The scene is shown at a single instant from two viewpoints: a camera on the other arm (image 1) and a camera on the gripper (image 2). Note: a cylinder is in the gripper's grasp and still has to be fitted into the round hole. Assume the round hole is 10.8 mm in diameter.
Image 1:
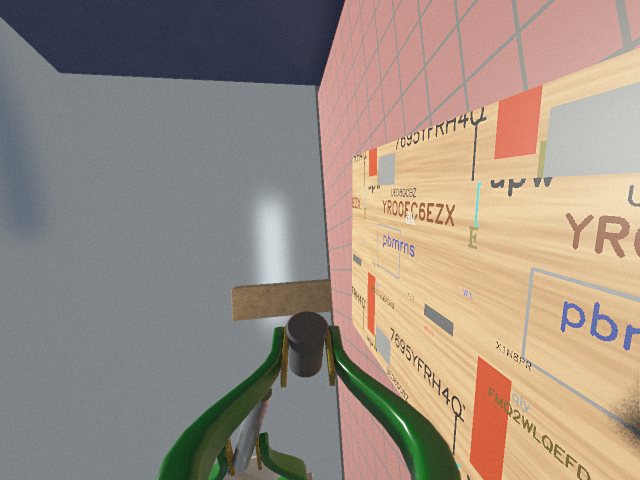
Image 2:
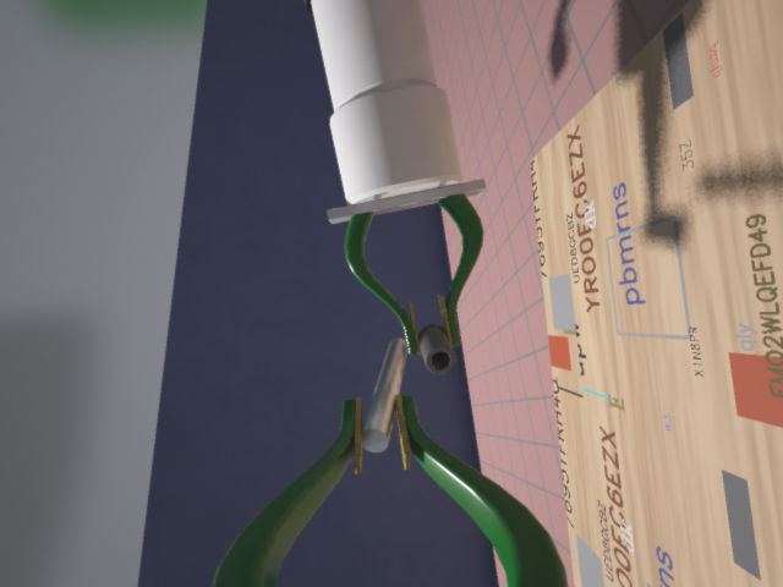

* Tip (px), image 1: [261, 391]
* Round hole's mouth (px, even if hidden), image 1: [305, 362]
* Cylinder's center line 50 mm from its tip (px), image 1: [245, 444]
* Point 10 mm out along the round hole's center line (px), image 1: [304, 374]
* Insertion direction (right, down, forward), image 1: [0.06, -0.84, -0.53]
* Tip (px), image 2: [398, 346]
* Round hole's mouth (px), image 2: [440, 360]
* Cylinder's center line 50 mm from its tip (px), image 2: [383, 404]
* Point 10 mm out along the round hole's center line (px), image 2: [444, 370]
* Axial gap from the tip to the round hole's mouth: 1.2 mm
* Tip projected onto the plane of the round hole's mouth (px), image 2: [398, 345]
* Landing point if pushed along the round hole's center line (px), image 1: [261, 389]
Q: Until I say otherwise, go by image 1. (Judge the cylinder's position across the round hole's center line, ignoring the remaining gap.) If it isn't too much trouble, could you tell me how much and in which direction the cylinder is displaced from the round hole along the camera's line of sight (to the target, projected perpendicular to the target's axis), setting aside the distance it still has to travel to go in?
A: 12.9 mm toward the camera
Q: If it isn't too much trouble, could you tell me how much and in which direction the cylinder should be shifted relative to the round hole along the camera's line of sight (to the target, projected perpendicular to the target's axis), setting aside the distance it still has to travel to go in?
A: 12.9 mm away from the camera
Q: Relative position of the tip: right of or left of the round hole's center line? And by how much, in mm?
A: Left, 21.8 mm
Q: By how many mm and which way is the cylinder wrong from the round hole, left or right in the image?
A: 21.8 mm left
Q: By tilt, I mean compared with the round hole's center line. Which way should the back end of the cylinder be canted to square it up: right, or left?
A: It should be canted right.
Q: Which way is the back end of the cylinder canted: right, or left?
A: It's canted left.
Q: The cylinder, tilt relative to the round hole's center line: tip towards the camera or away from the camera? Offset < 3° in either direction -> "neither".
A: neither
